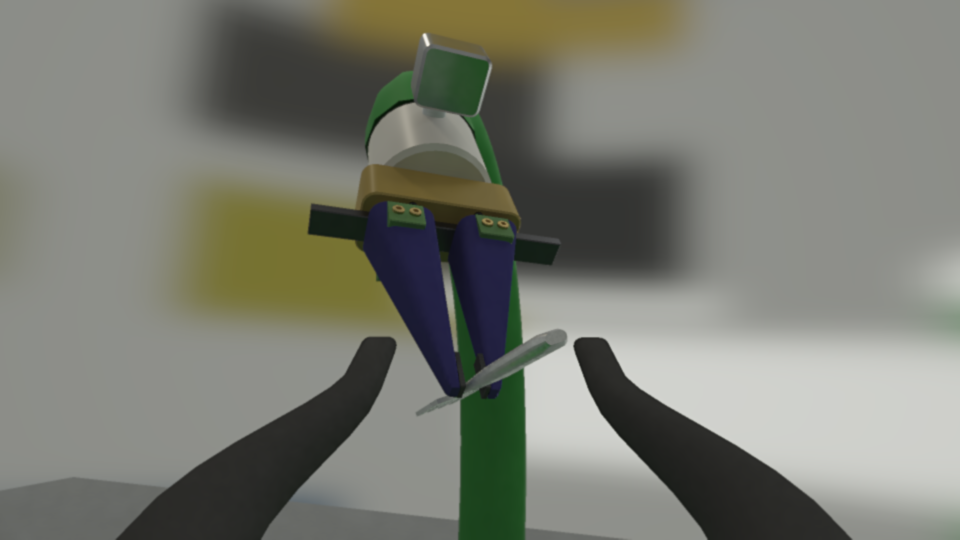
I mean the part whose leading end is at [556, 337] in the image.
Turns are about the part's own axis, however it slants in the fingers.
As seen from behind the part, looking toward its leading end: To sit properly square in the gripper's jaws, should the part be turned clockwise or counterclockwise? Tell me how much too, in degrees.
21° counterclockwise
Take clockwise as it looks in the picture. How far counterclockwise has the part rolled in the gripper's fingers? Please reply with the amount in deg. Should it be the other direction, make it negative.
21
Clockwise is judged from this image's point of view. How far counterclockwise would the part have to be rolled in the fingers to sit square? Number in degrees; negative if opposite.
-21
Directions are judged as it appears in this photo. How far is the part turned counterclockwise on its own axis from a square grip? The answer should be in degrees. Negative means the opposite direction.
21
